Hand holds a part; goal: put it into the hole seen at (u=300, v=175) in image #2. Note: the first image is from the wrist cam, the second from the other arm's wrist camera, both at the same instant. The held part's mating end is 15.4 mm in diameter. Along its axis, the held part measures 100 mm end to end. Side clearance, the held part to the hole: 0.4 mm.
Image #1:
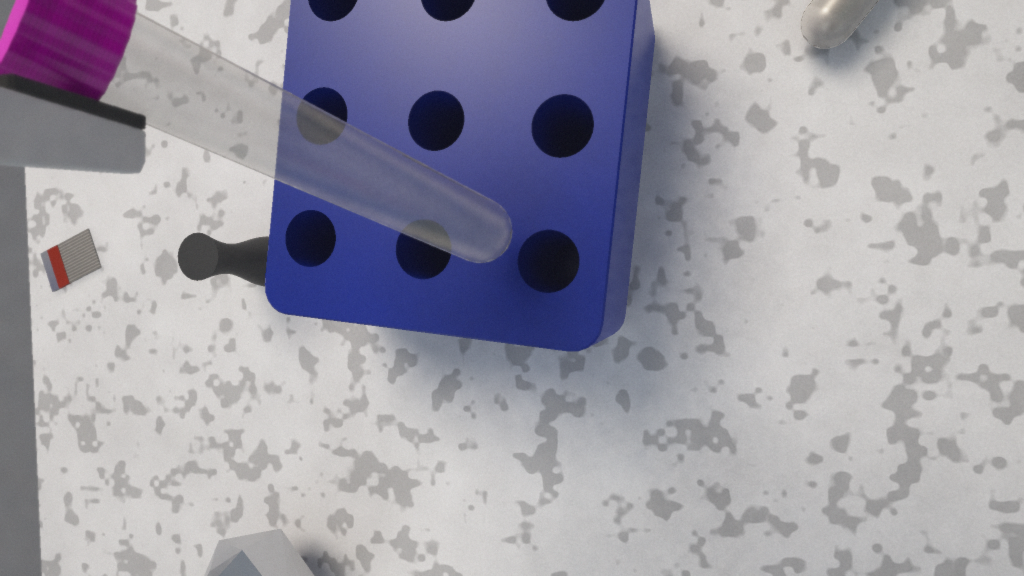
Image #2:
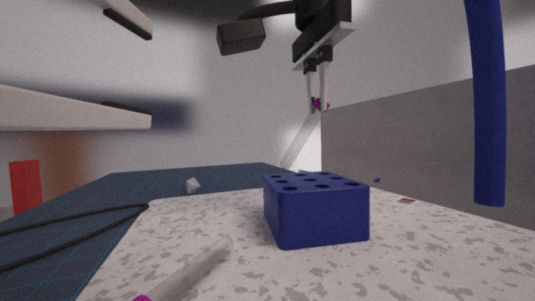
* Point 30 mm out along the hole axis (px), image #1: [371, 241]
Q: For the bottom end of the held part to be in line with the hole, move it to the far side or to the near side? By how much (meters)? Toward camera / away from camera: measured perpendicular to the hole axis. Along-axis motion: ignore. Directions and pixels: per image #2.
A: Far side, 0.010 m
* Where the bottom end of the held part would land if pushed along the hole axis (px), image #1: [513, 244]
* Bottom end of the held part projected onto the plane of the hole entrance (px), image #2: [283, 176]
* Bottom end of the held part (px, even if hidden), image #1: [501, 240]
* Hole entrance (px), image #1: [423, 249]
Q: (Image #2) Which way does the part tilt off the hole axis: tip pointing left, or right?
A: Left
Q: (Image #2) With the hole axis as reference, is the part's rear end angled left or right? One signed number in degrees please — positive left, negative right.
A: -32
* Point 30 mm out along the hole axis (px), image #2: [300, 153]
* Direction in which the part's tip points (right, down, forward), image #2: [-0.49, 0.85, 0.19]
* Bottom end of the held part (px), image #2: [283, 168]
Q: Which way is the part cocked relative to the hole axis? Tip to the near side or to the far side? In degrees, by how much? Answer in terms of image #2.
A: Far side, 5°
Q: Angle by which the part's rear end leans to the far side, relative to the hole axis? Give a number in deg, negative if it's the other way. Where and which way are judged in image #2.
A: -5
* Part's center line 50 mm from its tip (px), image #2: [302, 135]
